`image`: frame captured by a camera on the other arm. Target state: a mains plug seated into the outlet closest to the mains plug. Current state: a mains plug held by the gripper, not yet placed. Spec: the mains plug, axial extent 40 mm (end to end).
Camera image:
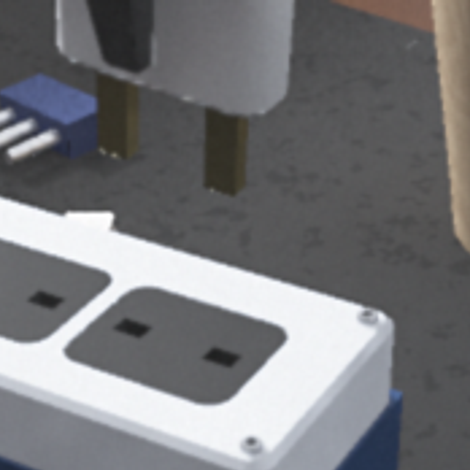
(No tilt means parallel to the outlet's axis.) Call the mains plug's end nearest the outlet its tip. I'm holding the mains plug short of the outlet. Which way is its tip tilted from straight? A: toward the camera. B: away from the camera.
B

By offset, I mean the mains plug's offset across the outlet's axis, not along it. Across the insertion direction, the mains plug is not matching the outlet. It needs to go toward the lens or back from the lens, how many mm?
Back from the lens, 10.7 mm.

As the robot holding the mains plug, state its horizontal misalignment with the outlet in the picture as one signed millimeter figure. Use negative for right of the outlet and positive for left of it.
-1.1 mm

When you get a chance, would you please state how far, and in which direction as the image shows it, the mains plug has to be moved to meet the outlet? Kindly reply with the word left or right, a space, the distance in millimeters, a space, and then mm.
left 1.1 mm

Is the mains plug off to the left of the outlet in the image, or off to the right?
It's off to the right.

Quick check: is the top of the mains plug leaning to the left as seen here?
No.

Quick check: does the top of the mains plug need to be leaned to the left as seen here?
Yes.

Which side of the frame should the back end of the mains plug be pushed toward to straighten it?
Left
